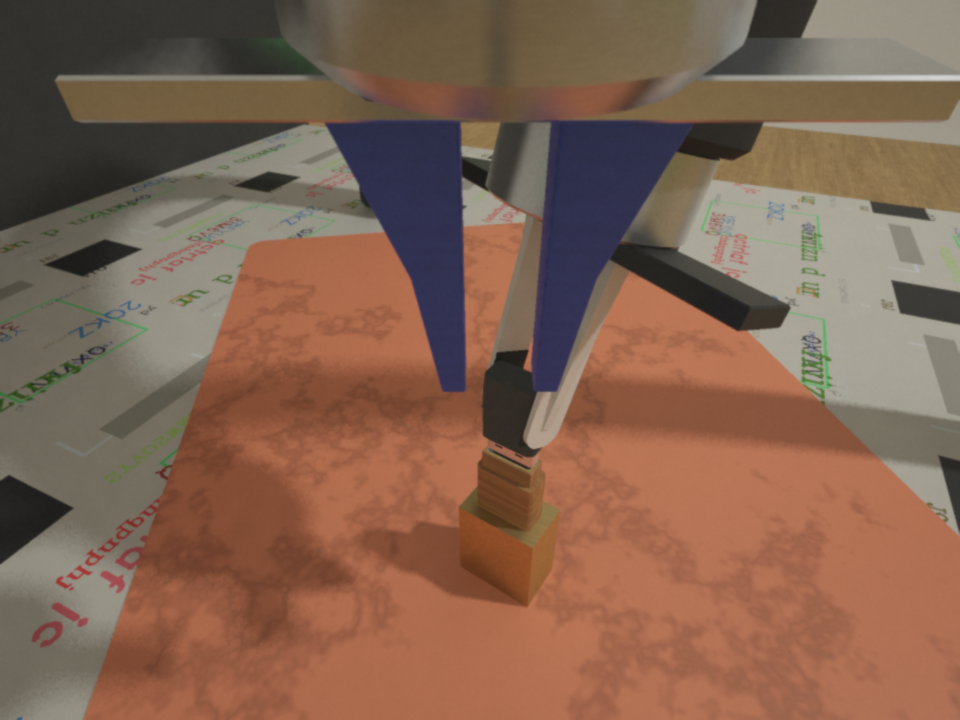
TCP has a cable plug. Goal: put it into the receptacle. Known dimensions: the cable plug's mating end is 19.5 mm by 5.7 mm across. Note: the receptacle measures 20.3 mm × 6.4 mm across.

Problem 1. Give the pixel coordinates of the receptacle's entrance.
(511, 455)

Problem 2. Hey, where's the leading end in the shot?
(512, 452)

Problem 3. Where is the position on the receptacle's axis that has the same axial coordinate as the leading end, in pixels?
(513, 423)

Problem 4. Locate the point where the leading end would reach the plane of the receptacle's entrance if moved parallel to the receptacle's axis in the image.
(510, 485)

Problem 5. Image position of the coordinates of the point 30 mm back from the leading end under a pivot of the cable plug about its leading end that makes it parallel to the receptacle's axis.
(515, 389)

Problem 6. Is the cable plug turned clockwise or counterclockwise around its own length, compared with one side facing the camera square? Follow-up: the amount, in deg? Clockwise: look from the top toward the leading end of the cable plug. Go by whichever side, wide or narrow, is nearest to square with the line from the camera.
Clockwise, 29°

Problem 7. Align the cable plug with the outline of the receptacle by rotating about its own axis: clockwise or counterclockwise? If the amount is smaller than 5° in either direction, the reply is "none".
none

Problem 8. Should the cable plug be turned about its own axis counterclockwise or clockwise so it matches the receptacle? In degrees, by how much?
0°

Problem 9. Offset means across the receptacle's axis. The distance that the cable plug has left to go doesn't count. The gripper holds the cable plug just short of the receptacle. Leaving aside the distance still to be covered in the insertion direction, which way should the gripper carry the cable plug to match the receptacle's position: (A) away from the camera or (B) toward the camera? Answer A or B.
A

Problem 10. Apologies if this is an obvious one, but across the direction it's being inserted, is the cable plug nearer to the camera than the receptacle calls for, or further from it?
nearer

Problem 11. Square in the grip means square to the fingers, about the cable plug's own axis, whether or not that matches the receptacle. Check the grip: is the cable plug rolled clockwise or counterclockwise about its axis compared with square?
Counterclockwise
